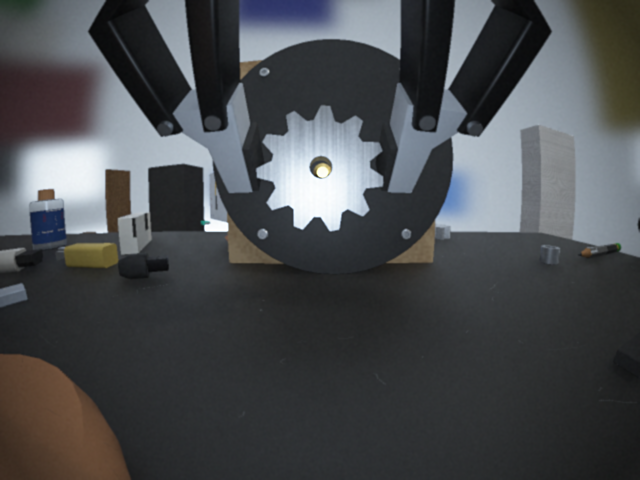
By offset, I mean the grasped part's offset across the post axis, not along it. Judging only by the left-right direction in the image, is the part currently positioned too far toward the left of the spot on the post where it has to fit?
Yes

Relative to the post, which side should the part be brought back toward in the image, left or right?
Right
